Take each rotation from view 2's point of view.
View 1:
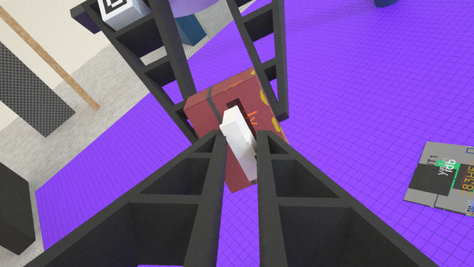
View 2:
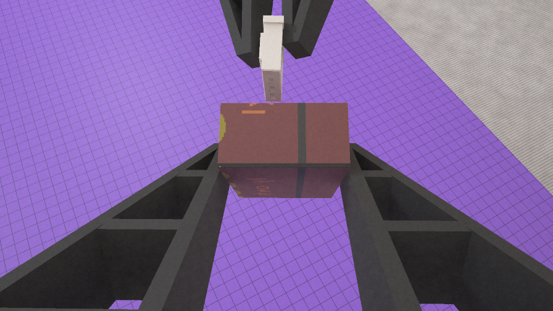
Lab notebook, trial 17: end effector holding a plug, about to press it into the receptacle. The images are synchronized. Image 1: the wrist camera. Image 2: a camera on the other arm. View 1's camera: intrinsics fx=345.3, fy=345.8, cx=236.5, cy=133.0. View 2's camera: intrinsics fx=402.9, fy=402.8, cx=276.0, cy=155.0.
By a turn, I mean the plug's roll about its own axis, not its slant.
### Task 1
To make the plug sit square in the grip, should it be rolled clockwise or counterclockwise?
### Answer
counterclockwise
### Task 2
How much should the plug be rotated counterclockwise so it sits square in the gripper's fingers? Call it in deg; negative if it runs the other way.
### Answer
26
